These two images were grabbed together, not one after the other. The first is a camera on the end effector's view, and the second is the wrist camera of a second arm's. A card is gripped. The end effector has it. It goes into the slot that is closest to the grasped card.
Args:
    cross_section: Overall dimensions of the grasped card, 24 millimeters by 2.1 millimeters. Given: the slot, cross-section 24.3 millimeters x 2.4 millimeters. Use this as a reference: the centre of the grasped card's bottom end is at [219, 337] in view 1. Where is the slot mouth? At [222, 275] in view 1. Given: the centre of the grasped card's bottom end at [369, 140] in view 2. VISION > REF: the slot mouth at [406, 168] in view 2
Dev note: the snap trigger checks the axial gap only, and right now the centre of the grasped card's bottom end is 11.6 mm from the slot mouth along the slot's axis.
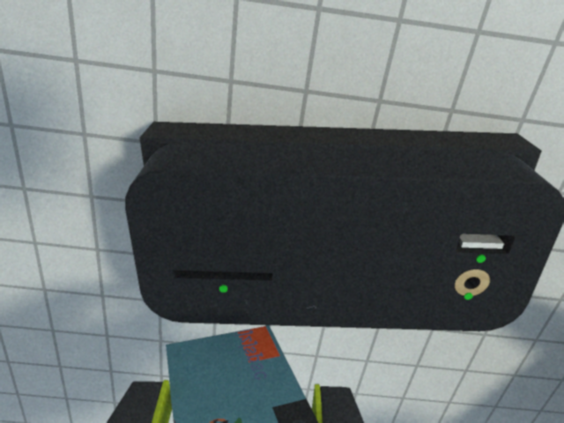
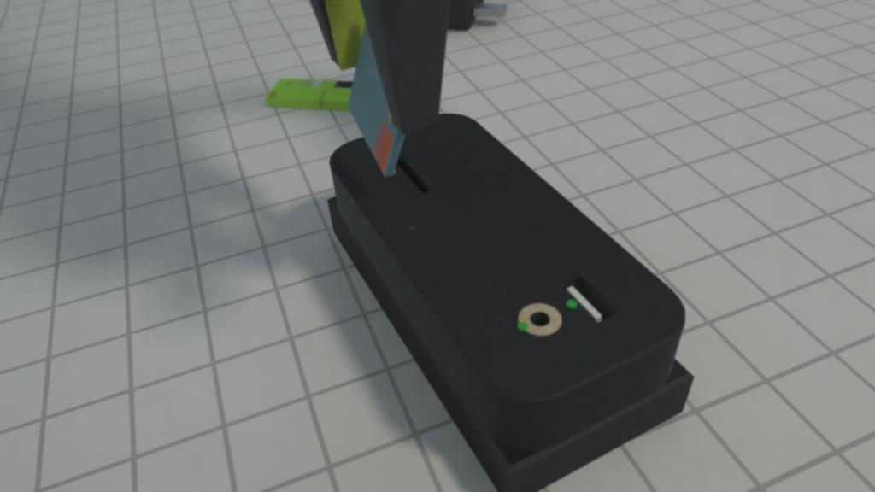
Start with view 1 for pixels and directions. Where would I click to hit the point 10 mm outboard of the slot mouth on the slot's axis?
[217, 303]
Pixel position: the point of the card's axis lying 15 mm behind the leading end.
[232, 381]
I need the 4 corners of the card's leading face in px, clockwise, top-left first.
[165, 344], [269, 324], [269, 332], [166, 351]
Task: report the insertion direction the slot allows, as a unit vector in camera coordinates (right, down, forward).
[0.01, -0.50, 0.86]
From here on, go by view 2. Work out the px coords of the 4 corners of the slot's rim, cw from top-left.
[383, 148], [391, 145], [431, 190], [422, 193]
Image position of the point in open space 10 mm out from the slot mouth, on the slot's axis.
[402, 135]
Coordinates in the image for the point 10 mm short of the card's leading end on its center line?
[377, 110]
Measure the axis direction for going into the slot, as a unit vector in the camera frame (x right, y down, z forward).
[0.06, 0.75, 0.66]
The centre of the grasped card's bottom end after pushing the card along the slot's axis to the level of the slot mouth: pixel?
[375, 179]
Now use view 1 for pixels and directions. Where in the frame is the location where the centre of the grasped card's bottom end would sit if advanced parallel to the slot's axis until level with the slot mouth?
[225, 303]
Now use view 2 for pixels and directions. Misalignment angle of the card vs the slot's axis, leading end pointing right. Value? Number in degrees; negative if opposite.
-17
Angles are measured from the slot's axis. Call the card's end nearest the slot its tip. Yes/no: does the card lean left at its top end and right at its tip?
no
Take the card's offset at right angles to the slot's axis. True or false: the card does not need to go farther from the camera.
False
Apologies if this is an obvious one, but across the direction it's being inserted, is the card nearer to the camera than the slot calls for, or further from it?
nearer
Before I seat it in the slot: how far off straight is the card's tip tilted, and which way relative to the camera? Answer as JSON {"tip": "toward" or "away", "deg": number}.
{"tip": "away", "deg": 14}
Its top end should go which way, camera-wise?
Away from the camera.
